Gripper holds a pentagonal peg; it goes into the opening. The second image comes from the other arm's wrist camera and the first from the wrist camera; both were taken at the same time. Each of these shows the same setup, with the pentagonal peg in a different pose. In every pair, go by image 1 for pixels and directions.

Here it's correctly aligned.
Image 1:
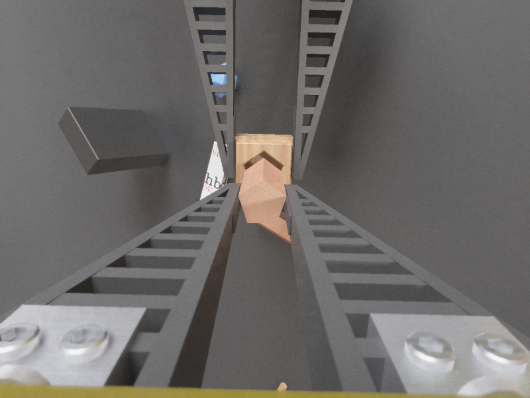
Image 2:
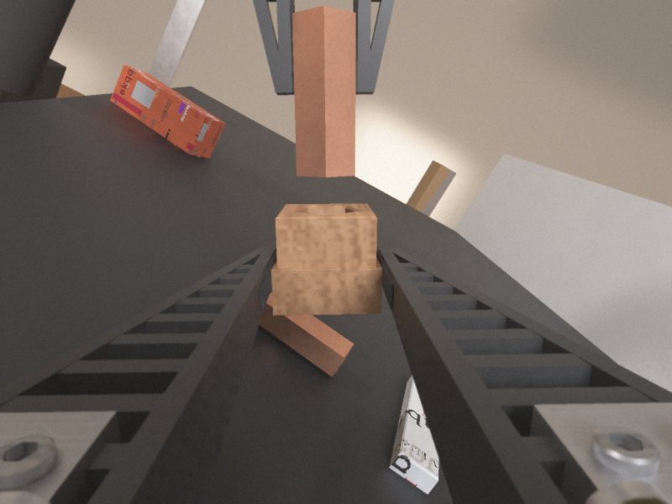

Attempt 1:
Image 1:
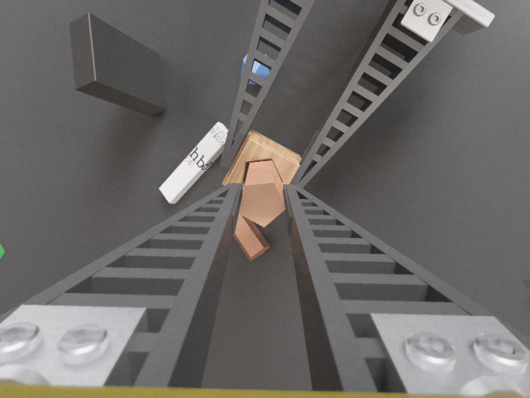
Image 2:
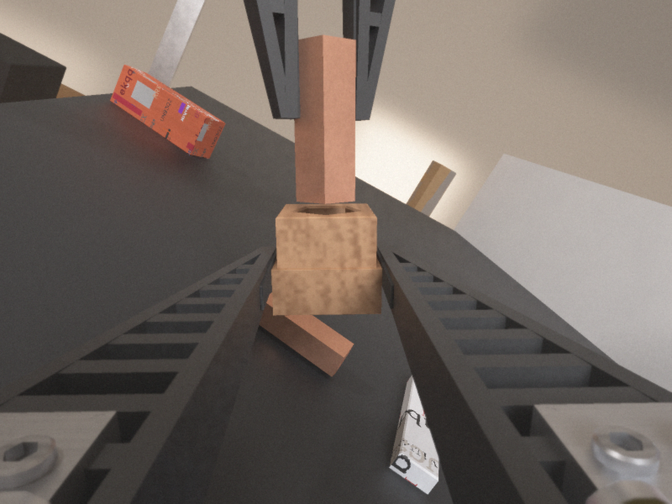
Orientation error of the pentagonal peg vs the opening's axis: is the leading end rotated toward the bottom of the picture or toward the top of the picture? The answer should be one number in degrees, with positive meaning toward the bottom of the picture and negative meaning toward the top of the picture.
0
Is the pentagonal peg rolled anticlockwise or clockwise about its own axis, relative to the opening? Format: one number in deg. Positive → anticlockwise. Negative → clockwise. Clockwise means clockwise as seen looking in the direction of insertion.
-2
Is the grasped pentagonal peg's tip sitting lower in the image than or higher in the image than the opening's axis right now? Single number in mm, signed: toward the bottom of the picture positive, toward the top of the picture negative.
-1.5
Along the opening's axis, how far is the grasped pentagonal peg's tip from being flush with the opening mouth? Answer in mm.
3.1 mm

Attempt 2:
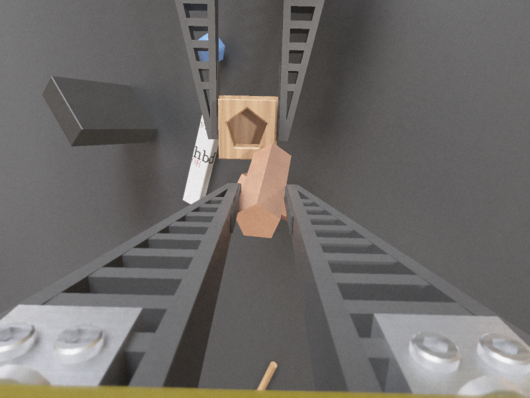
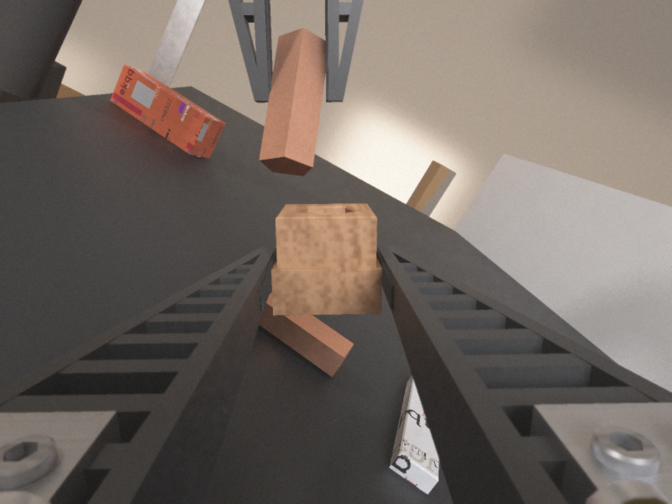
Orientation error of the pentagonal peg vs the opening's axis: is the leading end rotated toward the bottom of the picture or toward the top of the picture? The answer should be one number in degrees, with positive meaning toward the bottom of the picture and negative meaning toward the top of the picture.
-22
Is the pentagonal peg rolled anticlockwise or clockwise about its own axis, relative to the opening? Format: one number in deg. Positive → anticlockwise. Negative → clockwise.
0
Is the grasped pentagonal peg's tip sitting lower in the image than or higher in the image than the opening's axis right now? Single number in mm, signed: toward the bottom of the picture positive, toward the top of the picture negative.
12.1
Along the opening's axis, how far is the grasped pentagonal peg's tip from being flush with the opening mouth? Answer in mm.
12.3 mm

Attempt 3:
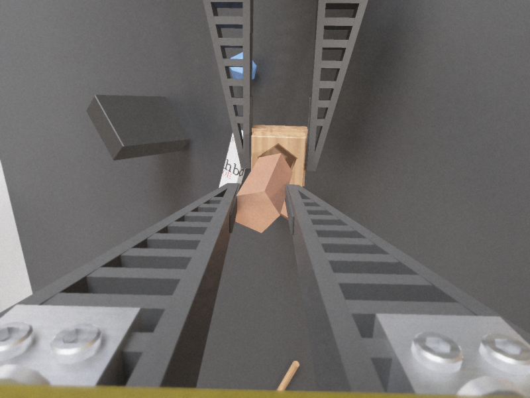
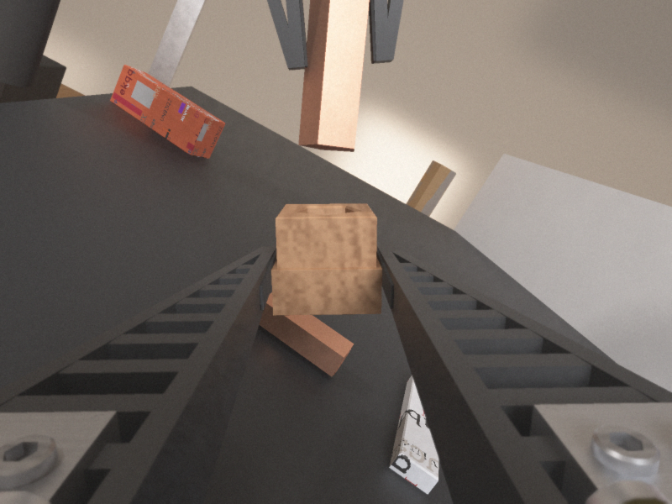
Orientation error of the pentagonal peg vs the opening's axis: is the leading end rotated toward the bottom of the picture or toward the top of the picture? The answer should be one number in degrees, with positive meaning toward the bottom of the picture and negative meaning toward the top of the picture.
-5
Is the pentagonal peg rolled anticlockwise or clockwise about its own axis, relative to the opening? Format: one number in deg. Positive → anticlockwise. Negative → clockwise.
-21
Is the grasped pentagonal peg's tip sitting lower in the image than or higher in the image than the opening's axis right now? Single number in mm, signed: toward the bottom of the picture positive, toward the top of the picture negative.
-2.0
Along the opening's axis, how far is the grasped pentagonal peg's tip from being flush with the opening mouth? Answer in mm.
18.1 mm

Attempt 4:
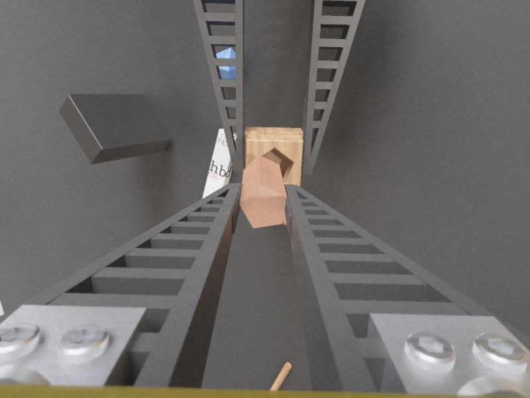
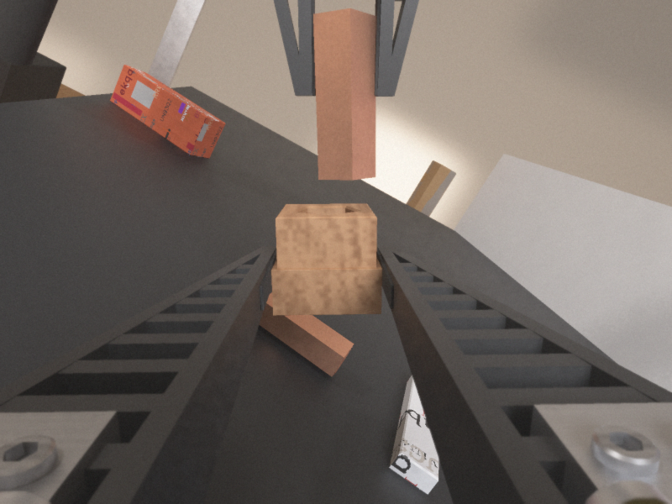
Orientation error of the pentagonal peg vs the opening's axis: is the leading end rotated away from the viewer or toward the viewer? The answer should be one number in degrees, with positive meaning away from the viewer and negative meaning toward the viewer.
0
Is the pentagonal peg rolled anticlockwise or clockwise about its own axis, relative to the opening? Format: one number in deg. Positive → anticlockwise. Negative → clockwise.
10
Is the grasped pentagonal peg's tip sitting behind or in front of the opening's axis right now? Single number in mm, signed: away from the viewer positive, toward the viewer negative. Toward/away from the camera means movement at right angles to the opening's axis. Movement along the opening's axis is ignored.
-1.1
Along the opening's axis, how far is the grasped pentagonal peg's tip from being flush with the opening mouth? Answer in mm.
9.5 mm

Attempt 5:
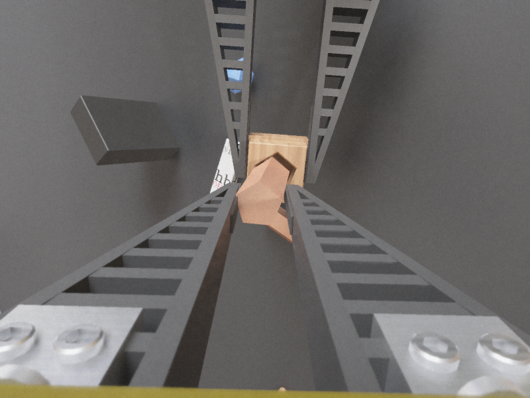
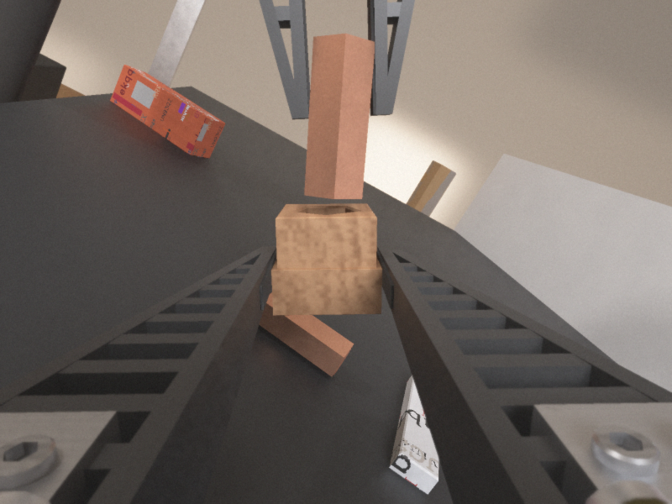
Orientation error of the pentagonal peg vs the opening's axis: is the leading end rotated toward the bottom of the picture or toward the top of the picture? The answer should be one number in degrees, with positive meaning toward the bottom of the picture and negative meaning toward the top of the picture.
-1
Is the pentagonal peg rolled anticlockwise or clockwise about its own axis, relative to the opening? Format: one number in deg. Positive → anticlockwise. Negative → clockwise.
1
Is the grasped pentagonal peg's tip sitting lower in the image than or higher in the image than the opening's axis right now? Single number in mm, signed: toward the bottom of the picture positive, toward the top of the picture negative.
-0.1
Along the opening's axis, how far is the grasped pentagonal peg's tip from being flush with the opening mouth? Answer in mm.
4.0 mm
